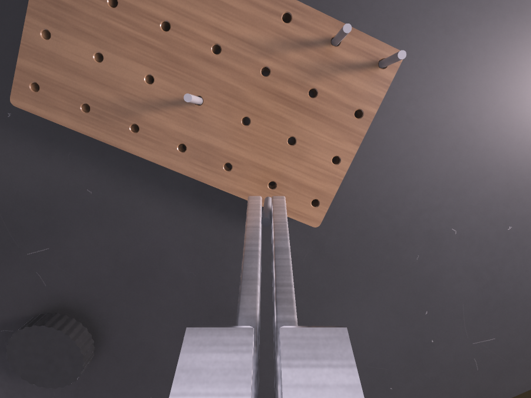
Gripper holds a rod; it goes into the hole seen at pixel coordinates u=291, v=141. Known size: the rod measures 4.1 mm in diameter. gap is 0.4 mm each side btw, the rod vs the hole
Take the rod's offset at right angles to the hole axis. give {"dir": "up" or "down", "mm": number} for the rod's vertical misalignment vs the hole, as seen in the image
{"dir": "down", "mm": 28.9}
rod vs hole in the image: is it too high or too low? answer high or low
low
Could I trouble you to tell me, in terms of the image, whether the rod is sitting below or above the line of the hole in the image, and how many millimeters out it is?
Below, 28.9 mm
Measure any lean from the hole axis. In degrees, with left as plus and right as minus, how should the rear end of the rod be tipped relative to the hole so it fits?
-2°
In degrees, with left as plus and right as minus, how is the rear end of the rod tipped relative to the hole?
+2°
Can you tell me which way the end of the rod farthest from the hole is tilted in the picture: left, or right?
Left
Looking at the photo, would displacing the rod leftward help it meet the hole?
No
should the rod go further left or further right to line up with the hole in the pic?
further right
